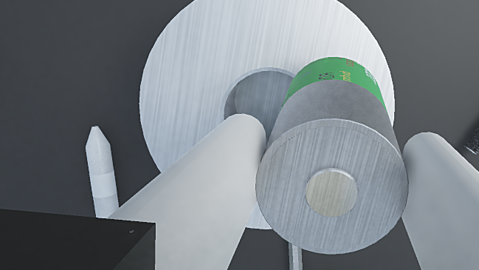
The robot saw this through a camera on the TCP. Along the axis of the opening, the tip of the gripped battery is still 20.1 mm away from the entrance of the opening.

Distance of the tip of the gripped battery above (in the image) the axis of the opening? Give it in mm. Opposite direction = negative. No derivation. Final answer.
7.7
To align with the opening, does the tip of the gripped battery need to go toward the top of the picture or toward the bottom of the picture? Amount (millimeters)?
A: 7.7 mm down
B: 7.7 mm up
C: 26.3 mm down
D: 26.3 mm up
A
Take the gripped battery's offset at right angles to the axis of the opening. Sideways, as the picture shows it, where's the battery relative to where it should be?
Too far right
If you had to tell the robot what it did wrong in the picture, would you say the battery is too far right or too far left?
I'd say it's too far right.
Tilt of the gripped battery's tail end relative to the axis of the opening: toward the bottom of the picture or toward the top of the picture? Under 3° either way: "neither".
Down
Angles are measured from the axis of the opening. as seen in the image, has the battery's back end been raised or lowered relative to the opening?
it's been lowered.
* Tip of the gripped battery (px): (334, 103)
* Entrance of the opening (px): (269, 116)
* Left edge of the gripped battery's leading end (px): (286, 102)
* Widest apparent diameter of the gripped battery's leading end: 95 px
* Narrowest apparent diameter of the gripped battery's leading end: 90 px
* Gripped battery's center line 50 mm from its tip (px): (332, 168)
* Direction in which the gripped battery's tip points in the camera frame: [0.01, -0.36, 0.93]
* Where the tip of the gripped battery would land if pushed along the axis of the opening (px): (328, 96)
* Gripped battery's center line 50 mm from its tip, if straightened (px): (359, 135)
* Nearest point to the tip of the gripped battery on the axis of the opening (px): (268, 127)
